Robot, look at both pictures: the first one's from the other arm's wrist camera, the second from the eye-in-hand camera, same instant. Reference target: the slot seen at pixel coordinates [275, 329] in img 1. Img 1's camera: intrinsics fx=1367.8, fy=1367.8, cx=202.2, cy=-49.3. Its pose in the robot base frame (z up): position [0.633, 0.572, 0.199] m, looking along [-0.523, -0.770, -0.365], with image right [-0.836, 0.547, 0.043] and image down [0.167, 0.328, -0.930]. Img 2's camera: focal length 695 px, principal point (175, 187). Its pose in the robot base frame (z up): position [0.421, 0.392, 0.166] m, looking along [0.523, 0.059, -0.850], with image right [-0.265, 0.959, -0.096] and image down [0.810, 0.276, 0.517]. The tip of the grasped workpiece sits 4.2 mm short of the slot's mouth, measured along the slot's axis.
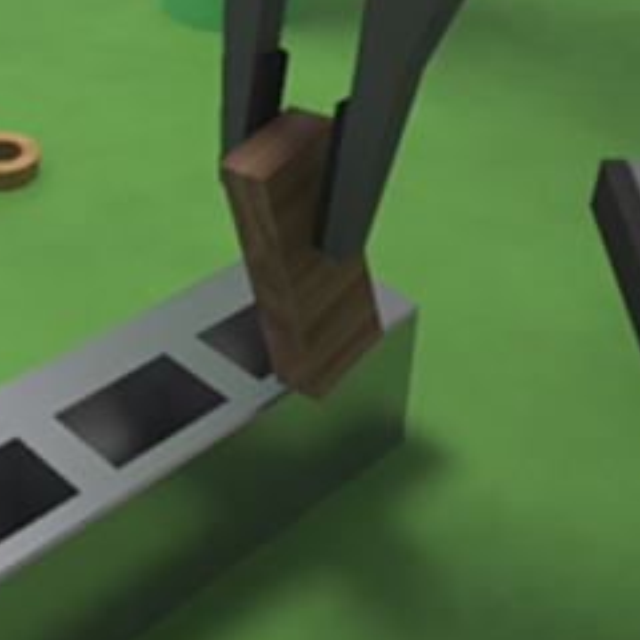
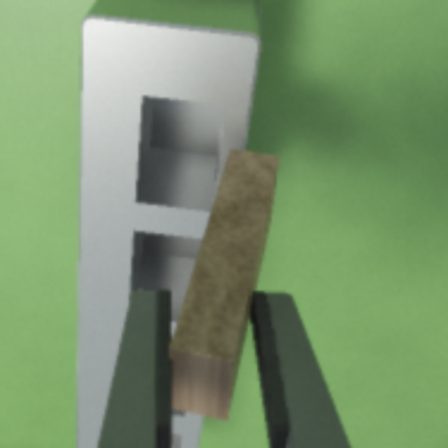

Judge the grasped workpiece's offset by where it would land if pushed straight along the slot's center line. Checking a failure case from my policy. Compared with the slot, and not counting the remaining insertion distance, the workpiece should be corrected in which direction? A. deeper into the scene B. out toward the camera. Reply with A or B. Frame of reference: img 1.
A
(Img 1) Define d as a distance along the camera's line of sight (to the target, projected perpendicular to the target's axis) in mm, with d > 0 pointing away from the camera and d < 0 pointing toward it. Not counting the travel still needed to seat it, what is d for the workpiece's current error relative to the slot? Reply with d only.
-12.4
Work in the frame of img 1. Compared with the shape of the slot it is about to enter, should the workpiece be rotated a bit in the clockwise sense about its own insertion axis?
Yes
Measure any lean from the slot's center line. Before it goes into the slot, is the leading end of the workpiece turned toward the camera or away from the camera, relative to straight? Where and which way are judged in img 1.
away
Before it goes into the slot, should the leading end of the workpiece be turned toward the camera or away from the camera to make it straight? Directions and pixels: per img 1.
toward
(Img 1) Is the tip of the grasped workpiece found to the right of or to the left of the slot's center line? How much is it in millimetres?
Right, 10.9 mm
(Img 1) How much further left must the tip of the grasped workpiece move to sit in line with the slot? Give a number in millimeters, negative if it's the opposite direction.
10.9
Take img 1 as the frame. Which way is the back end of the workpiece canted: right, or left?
It's canted left.
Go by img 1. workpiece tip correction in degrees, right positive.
-15.0
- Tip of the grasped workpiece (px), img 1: (330, 358)
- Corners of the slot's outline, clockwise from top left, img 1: (193, 335), (288, 282), (354, 323), (260, 381)
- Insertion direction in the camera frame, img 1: [-0.04, 0.93, 0.37]
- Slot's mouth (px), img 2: (178, 156)
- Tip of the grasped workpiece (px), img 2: (251, 186)
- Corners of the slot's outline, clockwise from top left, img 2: (141, 95), (226, 105), (212, 212), (135, 202)
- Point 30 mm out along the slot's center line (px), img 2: (163, 236)
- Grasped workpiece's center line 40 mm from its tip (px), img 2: (211, 343)
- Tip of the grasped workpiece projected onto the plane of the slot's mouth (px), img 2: (251, 176)
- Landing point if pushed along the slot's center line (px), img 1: (329, 377)
